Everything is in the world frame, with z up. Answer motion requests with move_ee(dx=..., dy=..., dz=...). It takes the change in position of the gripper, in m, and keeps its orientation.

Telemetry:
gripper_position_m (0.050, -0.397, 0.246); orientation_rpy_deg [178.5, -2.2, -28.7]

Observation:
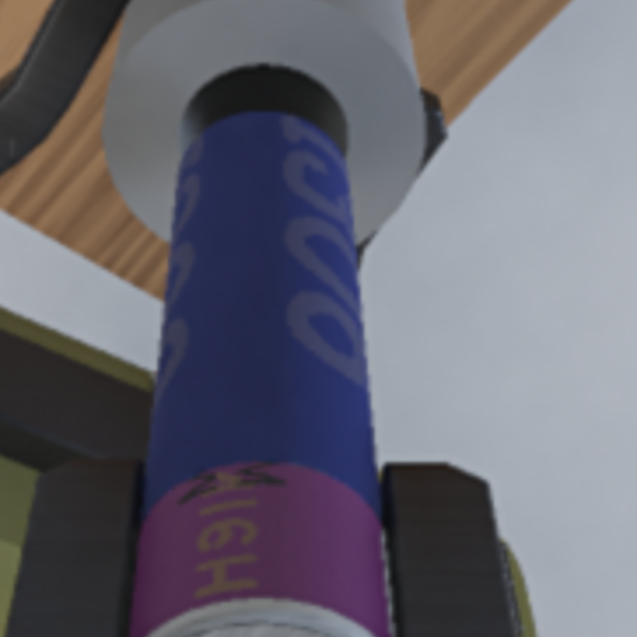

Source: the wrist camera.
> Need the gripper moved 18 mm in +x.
move_ee(dx=0.018, dy=0.000, dz=0.000)
